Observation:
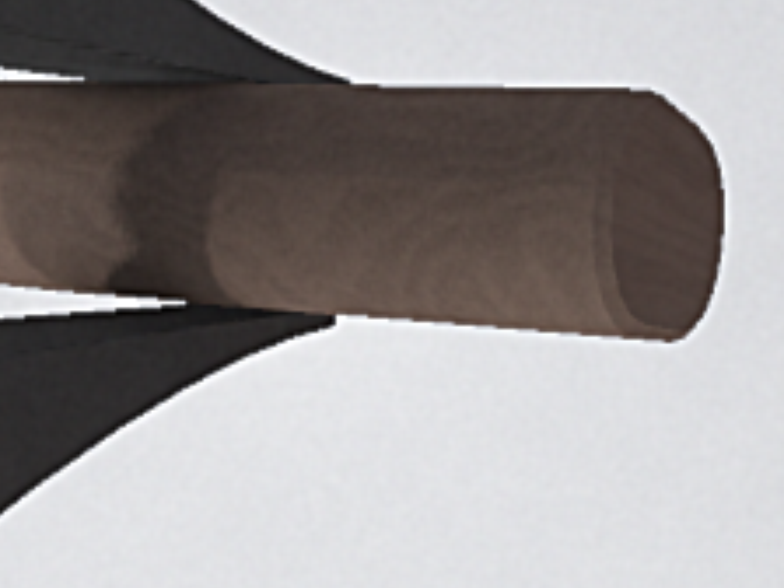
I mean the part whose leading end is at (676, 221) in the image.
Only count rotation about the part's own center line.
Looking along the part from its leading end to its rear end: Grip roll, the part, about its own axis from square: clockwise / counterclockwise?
Clockwise
